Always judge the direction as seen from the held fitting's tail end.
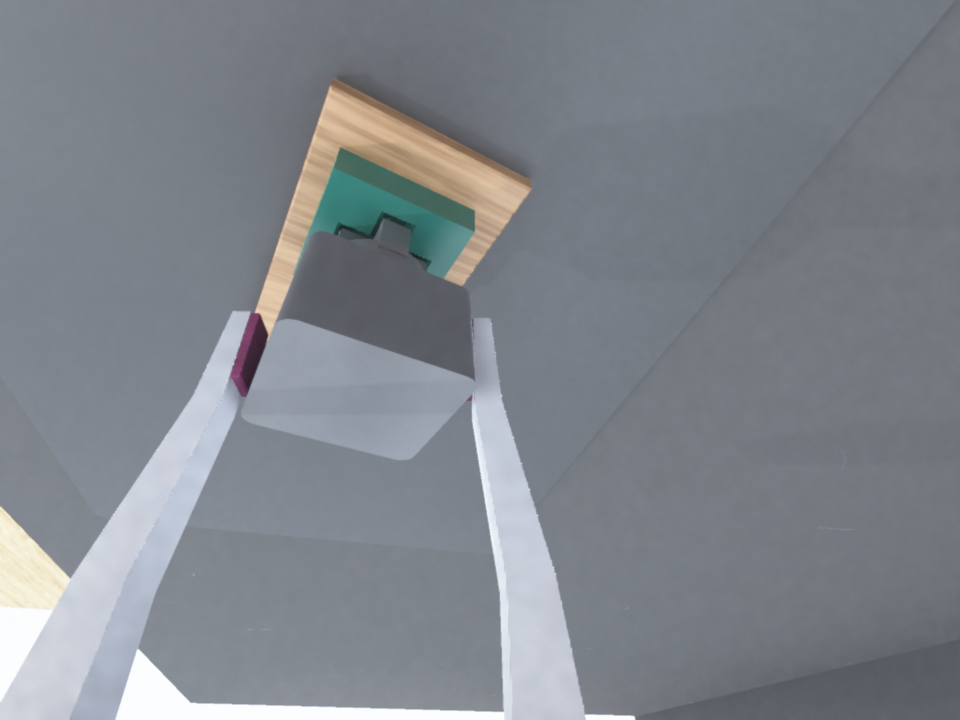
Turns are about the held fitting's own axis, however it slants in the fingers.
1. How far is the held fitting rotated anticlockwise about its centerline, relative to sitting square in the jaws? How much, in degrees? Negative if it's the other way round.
-26
